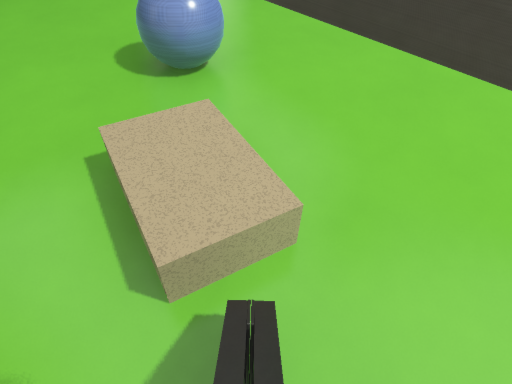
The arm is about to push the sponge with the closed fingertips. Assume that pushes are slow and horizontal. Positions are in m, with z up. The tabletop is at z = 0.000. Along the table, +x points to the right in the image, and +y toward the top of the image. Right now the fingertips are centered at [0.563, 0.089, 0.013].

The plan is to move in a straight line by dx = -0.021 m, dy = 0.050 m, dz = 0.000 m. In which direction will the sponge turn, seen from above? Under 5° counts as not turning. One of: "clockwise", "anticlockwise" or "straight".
straight

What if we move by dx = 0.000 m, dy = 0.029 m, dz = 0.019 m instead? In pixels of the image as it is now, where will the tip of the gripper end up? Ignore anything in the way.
[251, 233]

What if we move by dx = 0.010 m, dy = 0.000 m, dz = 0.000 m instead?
[277, 327]

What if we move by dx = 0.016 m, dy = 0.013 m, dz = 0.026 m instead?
[299, 257]
